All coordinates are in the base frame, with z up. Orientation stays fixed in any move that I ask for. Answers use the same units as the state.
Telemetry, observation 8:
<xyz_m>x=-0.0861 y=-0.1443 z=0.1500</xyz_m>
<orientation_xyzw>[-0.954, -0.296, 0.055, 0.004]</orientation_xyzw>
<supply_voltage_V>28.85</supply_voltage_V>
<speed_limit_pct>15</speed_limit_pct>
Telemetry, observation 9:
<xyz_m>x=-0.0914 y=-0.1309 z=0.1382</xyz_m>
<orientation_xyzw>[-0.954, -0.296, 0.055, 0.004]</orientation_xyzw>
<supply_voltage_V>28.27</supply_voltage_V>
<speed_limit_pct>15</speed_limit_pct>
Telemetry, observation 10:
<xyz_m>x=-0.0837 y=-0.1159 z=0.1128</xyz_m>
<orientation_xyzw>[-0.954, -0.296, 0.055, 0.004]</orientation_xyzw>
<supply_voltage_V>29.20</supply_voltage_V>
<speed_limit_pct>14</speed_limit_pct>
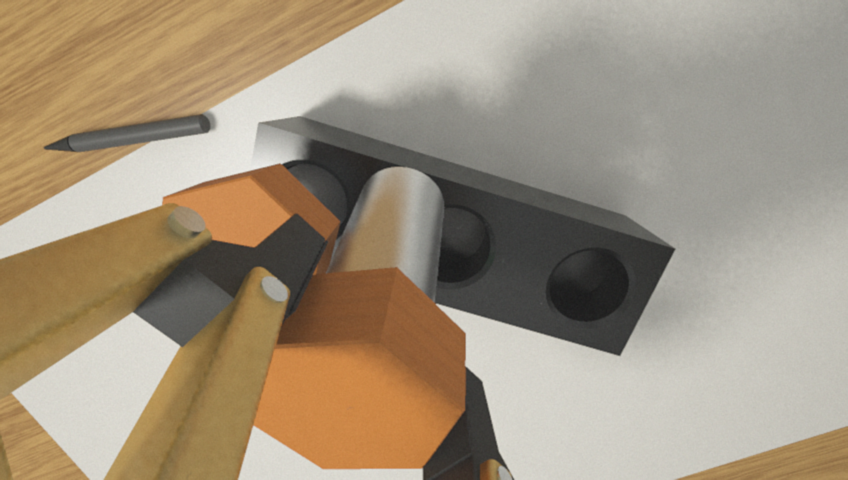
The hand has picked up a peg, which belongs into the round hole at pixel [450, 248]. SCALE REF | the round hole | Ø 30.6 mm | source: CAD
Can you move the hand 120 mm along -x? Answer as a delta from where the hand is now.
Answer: x=-0.1200 y=0.0000 z=0.0000
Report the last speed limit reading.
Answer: 14%
